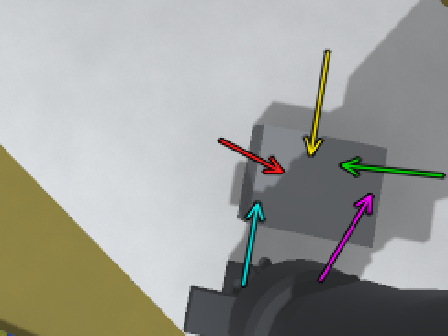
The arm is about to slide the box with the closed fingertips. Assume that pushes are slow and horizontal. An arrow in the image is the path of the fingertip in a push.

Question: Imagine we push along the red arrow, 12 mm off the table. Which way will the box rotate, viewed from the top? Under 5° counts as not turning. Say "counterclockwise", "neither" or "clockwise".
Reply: neither
